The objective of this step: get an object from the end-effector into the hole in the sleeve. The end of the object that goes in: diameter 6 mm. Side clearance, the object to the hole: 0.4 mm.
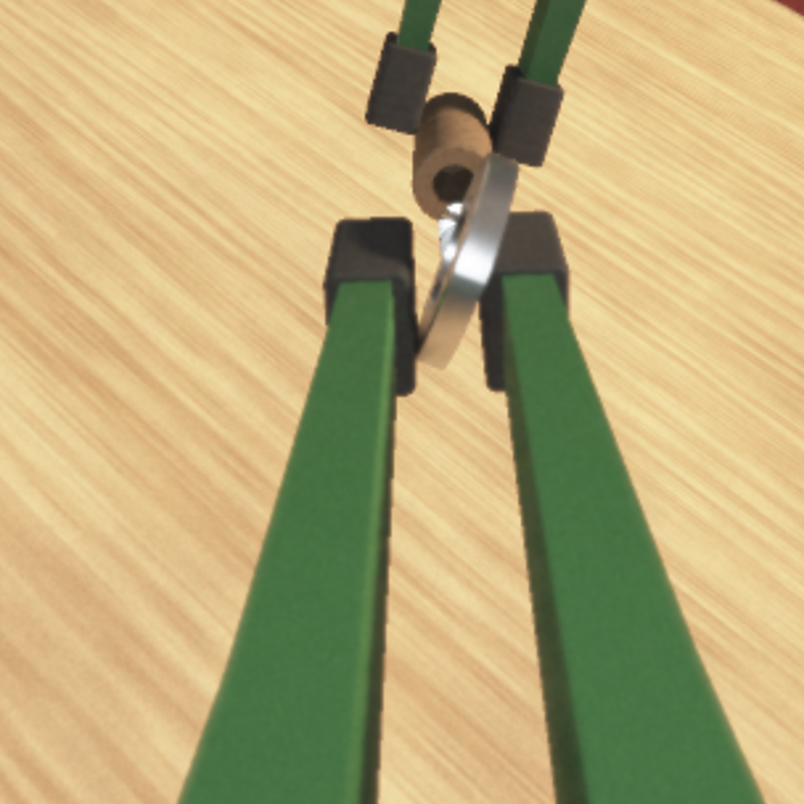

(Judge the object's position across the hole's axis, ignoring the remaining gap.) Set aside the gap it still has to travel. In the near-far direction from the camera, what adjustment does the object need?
Move it nearer the camera.

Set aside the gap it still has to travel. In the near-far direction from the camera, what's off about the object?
It's too far from the camera.

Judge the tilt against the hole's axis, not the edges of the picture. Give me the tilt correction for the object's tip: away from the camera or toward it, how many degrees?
Toward the camera, 17°
